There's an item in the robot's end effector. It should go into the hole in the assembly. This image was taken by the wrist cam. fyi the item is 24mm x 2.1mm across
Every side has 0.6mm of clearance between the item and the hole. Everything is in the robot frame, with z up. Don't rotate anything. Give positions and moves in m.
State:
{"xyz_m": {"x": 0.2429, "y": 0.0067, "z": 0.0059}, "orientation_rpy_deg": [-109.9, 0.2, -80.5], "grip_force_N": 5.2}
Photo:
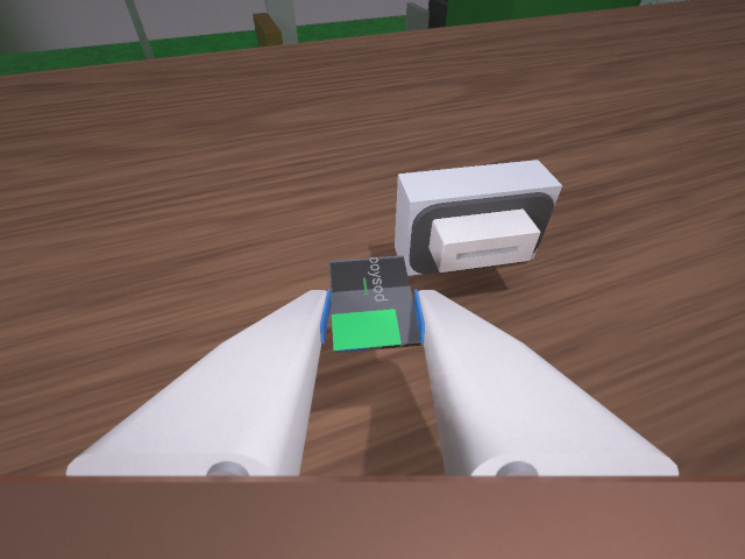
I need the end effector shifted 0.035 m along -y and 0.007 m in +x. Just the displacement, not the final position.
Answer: {"x": 0.0070, "y": -0.0350, "z": 0.0000}
